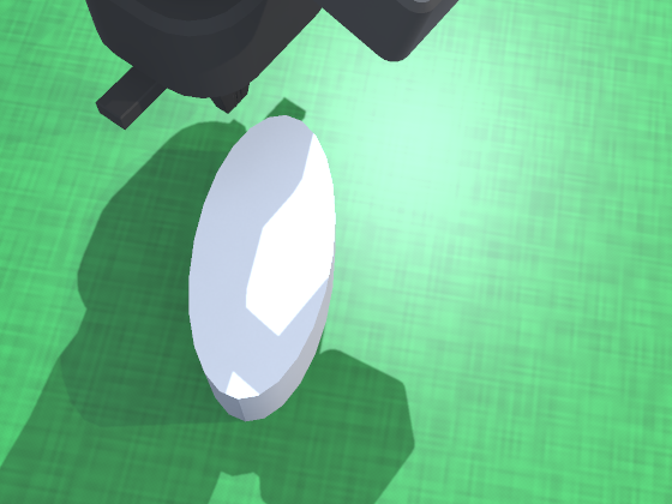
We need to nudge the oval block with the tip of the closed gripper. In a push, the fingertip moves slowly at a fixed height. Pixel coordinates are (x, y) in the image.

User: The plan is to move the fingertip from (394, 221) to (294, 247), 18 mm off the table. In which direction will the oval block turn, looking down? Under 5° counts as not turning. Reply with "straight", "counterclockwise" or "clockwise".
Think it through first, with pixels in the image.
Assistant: In the image, it goes mostly left.
The center of mass is at (266, 264). Projected to the push's height, it's at (265, 256).
The push's line passes through the center of mass.
Pushing left, through the center of mass, slides it with almost no turn.
Answer: straight
